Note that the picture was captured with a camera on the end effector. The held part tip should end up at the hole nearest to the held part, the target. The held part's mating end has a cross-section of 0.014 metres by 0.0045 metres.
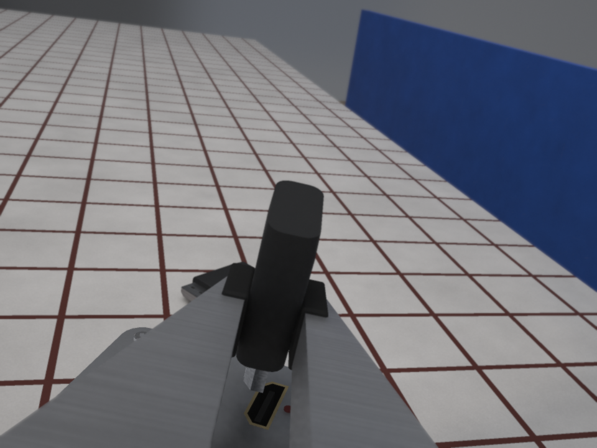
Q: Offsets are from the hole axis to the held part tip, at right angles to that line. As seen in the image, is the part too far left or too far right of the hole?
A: Too far left

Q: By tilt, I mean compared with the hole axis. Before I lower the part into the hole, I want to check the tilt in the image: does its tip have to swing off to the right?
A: Yes

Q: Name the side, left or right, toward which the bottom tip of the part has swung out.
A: left

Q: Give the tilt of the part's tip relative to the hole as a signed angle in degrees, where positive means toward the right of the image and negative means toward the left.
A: -5°

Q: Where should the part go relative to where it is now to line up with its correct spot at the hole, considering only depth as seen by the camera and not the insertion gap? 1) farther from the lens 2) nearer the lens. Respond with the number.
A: 2

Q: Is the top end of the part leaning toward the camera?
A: Yes

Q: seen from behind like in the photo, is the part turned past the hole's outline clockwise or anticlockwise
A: anticlockwise

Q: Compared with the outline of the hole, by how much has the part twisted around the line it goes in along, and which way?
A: Anticlockwise, 13°.

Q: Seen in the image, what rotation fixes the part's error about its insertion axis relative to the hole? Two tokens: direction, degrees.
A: clockwise 13
